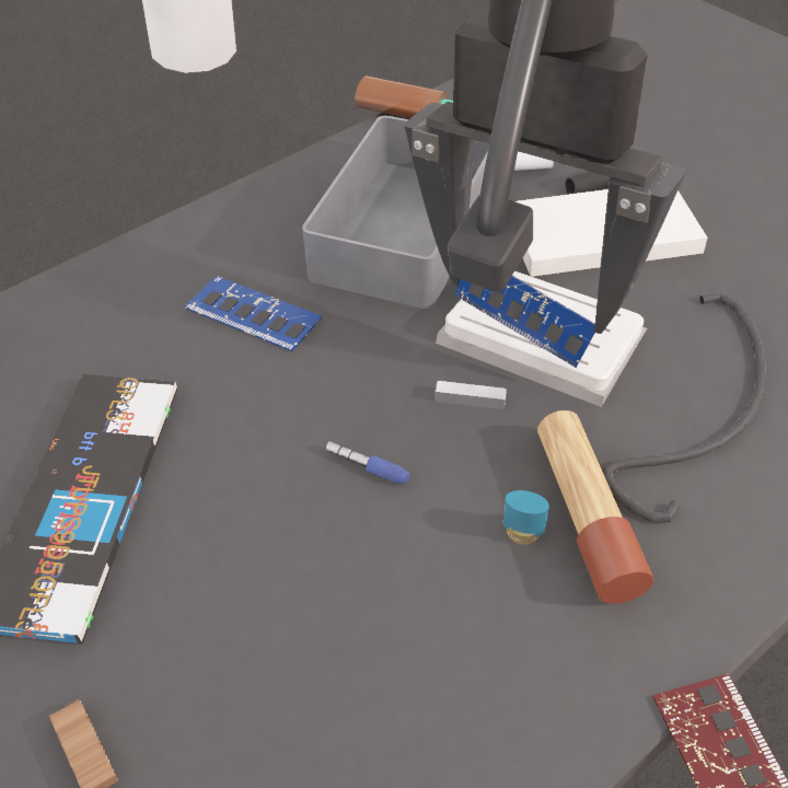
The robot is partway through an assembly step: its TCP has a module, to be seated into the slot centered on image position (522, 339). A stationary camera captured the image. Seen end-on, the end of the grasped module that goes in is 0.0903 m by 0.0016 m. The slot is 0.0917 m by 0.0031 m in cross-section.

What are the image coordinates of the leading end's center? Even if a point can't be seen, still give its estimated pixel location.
(514, 330)
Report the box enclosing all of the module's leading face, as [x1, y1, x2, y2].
[457, 296, 573, 366]
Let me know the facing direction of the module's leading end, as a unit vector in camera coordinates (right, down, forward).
[-0.22, 0.63, 0.74]
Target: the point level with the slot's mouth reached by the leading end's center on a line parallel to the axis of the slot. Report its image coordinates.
(512, 348)
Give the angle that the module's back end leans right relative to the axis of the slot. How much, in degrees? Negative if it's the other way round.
12
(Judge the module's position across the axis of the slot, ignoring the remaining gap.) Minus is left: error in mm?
-6 mm
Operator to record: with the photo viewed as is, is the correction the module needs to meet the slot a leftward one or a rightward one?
Rightward
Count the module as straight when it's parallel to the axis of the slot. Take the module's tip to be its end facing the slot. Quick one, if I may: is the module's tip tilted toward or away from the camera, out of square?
Away
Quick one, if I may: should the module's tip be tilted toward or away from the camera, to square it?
Toward
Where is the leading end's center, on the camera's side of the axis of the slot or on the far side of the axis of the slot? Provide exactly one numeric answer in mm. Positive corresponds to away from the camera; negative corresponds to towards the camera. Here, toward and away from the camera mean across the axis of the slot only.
-10
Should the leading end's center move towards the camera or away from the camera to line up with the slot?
away
